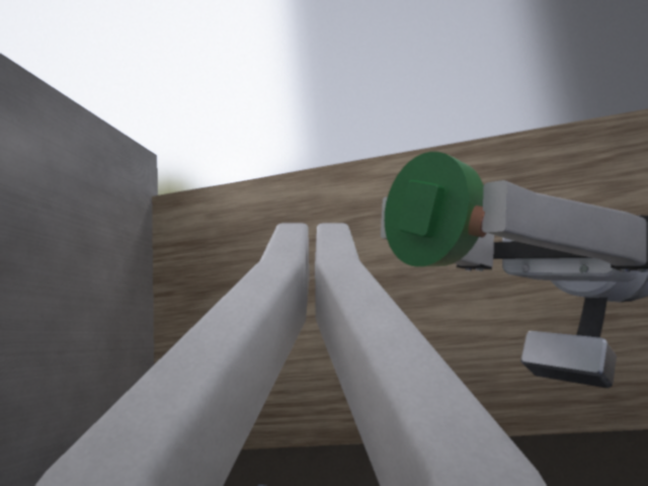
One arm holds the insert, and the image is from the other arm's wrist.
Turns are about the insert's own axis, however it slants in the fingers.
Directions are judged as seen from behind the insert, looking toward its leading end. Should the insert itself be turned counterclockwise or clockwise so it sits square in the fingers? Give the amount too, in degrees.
Clockwise, 16°
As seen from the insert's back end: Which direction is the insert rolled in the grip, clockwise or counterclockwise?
Counterclockwise
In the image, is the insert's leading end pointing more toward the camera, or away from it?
Toward
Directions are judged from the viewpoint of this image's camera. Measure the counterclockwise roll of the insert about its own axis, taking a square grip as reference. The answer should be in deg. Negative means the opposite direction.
-16
